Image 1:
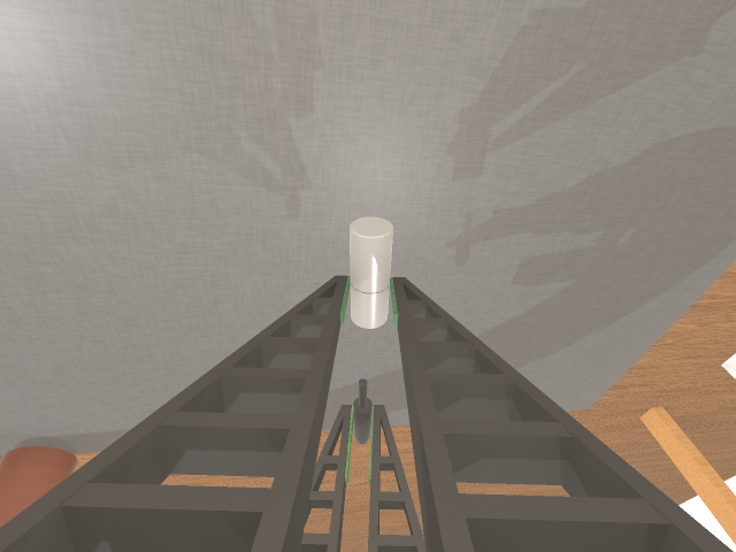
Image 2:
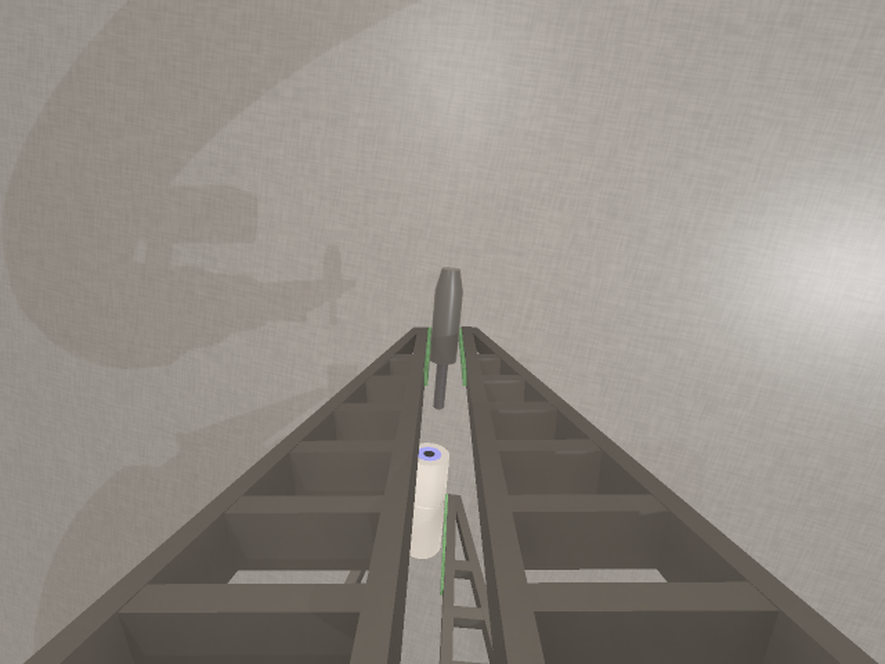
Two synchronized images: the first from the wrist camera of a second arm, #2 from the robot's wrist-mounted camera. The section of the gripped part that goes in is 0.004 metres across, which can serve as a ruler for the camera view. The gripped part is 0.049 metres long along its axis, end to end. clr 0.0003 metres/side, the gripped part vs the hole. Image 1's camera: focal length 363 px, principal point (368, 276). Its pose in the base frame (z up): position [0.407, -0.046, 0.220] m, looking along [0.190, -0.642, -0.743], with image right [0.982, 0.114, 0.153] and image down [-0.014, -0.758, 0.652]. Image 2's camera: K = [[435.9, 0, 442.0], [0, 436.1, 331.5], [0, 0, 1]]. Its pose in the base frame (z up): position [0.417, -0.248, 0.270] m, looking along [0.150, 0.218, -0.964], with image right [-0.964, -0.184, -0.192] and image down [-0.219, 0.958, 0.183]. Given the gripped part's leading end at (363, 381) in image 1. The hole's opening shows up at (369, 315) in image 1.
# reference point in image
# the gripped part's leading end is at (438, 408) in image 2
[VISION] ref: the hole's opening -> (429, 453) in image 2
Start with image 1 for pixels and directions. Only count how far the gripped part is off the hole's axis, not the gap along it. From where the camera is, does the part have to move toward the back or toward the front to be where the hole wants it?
back
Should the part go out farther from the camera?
Yes
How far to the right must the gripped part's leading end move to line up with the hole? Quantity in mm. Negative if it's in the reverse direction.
2.2
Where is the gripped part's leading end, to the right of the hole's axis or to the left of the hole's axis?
Left
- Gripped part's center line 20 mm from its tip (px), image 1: (362, 407)
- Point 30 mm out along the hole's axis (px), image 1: (368, 361)
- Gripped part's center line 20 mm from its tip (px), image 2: (443, 354)
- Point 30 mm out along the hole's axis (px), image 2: (435, 384)
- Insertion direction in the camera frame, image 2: [-0.08, 0.95, 0.29]
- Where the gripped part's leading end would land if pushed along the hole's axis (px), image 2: (432, 475)
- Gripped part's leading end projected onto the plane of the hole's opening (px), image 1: (363, 338)
